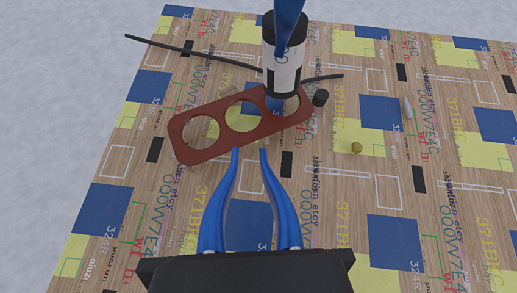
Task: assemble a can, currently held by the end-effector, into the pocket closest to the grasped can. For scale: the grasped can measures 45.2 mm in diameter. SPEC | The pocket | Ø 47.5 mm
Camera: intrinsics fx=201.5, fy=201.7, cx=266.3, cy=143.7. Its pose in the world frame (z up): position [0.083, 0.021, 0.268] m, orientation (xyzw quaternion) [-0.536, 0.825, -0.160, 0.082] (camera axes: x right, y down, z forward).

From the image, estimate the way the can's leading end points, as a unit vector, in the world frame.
[-0.24, 0.06, -0.97]

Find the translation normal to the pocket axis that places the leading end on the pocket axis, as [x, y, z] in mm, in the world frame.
[-8.5, 0.1, 0.0]

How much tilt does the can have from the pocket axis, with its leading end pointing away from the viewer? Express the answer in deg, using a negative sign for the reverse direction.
-13

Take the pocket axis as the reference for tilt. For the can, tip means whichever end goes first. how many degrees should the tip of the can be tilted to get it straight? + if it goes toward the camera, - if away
-13°

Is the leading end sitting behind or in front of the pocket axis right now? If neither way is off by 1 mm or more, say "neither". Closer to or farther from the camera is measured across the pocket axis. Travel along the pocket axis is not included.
behind

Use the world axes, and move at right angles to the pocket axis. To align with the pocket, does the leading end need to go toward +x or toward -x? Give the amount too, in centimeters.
-x, 0.85 cm

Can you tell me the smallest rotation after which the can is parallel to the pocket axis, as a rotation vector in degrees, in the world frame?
[-3, -14, 0]

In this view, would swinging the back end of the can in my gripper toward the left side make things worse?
Yes
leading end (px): (280, 88)
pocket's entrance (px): (282, 100)
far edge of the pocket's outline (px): (284, 85)
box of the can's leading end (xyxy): [265, 78, 296, 99]
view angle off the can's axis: 50°
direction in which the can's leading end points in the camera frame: [0.01, 0.56, 0.83]
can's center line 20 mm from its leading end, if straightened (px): (282, 78)
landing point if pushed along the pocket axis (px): (279, 95)
